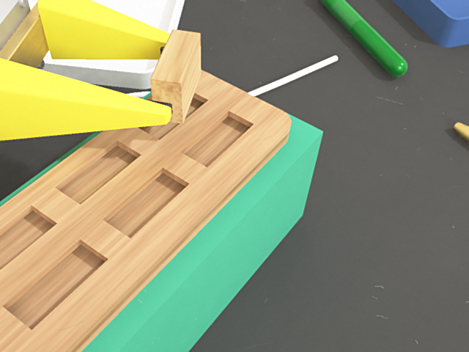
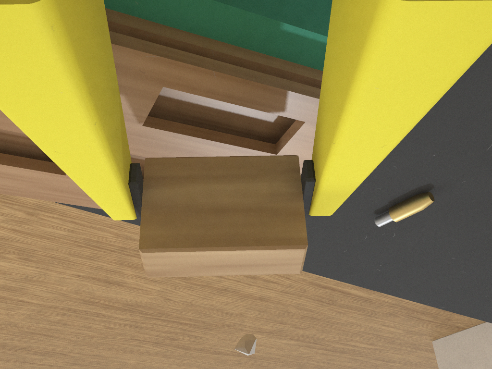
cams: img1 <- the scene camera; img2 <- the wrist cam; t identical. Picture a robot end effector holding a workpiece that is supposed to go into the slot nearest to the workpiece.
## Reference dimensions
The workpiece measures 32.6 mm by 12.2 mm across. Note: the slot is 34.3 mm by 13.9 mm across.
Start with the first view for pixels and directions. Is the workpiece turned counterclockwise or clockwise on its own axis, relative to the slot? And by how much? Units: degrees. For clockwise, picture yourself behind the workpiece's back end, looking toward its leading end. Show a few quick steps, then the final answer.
Across its leading end, its midline runs from (166, 94) to (191, 98)
Matched to the slot, that would run from (168, 91) to (188, 101)
So it's rolled about 25° counterclockwise
=> Counterclockwise, 25 degrees

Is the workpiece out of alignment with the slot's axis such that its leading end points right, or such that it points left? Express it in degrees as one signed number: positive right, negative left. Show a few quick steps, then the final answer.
Leading end at (178, 96)
20 mm back along its center line: (176, 59)
If it were straight, that would be at (178, 58)
The difference has a component of 2.1 px left
At about 2.48 px/mm, that's 2.1 / 2.48 = 0.8 mm
Its back end leans asin(0.8 / 20) = 2° that way, so its leading end points right
=> +2

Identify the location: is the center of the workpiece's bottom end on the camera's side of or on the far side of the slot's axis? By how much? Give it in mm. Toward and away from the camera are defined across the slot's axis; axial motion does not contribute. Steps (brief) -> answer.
The first view: leading end at (178, 96), slot at (172, 112)
The second view: leading end at (222, 171), slot at (225, 123)
Let g be the gap along the axis, d the offset away from the first view's camera, and s the offset to the right in the first view
s ≈ 2.6 mm
In the first view it looks 6.8 mm out along the axis: 0.75 g + 0.66 d = 6.8
In the second view it looks -1.4 mm across the axis (right is positive): 0.98 d + 0.22 s = -1.4
Solving: g = 10.8 mm, d = -2.0 mm
=> Camera's side, 2.0 mm

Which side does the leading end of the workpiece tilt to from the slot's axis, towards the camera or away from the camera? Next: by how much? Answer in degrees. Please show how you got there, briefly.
Leading end at (178, 96)
20 mm back along its center line: (176, 59)
If it were straight, that would be at (178, 58)
The difference has a component of 1.1 px towards the camera
At about 1.48 px/mm, that's 1.1 / 1.48 = 0.7 mm
Its back end leans asin(0.7 / 20) = 2° that way, so its leading end points away from the camera
=> Away, 2 degrees

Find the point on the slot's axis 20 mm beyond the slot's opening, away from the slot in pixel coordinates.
(172, 76)

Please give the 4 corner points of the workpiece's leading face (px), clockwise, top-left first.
(175, 71), (199, 75), (182, 123), (156, 119)

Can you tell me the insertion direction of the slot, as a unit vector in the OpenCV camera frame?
[-0.07, 0.68, 0.73]

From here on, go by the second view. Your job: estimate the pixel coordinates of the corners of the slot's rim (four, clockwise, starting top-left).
(163, 86), (305, 121), (276, 154), (142, 125)

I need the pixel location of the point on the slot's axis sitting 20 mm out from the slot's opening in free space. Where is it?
(231, 199)

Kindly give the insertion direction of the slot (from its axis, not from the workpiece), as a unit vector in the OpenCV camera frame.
[-0.08, -0.85, 0.53]

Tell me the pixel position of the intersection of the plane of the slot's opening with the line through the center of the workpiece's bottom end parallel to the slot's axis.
(219, 132)

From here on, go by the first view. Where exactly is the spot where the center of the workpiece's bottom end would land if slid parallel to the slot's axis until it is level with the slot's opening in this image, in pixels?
(178, 115)

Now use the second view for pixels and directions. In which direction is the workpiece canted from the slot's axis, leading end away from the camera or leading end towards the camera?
Away

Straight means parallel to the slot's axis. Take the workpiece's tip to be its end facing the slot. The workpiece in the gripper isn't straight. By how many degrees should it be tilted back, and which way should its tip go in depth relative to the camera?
2°, tip toward the camera
